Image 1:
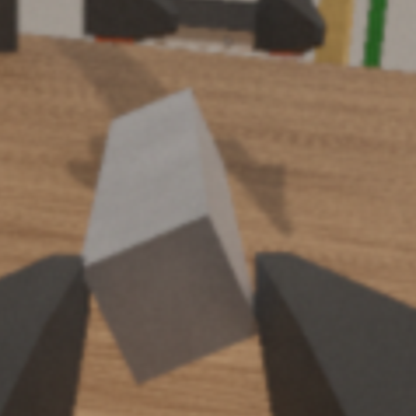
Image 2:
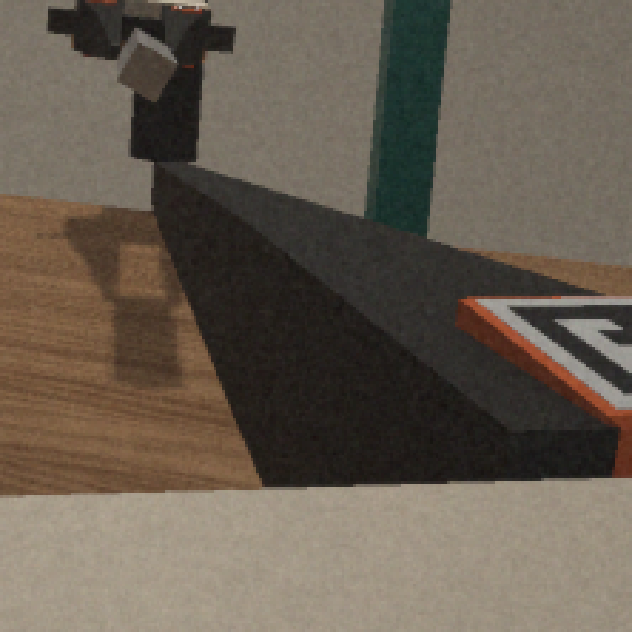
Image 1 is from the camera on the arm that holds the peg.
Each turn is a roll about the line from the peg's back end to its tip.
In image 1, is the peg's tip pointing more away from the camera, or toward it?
away
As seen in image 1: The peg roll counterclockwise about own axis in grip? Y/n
yes
